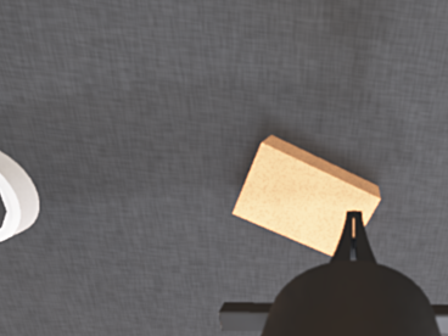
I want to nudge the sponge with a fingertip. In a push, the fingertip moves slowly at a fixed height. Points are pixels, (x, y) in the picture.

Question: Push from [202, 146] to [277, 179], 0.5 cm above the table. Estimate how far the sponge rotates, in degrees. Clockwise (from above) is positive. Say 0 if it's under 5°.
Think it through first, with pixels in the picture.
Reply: In the picture, it goes mostly right.
The center of mass is at [308, 199]. Projected to the push's height, it's at [310, 194].
The push's line passes through the center of mass.
Pushing right, through the center of mass, slides it with almost no turn.
Answer: 0
